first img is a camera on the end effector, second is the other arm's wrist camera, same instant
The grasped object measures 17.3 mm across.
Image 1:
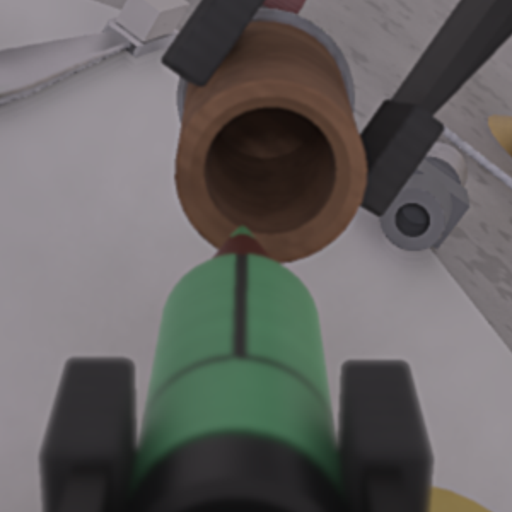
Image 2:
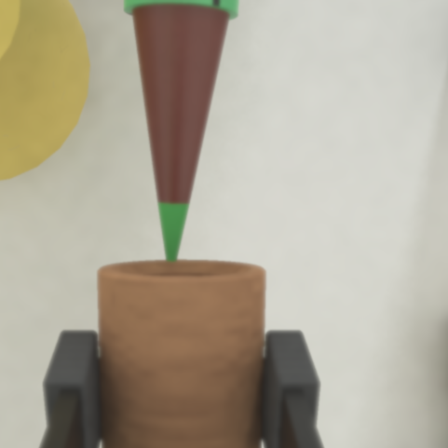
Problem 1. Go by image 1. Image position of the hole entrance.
[270, 175]

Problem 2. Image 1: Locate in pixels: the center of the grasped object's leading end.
[242, 232]

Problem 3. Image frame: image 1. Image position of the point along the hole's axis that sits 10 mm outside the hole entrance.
[272, 199]

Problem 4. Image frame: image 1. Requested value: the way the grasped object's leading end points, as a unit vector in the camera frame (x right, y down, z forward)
[-0.02, -0.36, 0.93]

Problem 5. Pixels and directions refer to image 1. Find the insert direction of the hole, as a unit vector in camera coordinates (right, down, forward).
[-0.03, -0.42, 0.91]

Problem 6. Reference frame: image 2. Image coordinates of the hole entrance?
[181, 267]

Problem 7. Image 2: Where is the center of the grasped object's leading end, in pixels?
[171, 260]

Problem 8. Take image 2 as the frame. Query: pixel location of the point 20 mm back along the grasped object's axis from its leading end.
[176, 134]

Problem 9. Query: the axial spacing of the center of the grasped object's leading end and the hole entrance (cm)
0.0

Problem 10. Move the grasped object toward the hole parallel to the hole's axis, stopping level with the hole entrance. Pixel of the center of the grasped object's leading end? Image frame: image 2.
[171, 261]

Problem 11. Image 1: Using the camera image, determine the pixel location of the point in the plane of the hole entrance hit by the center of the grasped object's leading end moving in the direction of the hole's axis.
[242, 232]

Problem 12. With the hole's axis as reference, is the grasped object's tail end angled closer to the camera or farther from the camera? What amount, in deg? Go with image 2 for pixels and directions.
3 degrees closer

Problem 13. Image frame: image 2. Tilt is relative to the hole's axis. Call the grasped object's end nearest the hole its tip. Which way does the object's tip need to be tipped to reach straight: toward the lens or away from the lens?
Toward the lens, by 3°.

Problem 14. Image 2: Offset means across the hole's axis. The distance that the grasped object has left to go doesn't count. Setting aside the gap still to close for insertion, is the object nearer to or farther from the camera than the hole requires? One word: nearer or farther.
farther

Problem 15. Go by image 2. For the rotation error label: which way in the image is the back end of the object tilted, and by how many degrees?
Right, 2°

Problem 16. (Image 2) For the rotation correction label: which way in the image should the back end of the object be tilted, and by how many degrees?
Left, 2°

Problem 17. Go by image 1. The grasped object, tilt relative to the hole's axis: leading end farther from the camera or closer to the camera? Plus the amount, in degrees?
4 degrees farther

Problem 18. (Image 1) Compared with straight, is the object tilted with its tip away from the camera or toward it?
It's tilted with its tip away from the camera.

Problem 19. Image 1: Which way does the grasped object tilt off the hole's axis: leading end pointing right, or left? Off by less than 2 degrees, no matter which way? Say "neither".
neither

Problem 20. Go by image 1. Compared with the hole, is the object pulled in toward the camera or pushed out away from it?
Pushed out

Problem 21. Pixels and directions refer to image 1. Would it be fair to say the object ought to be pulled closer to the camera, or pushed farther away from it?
pulled
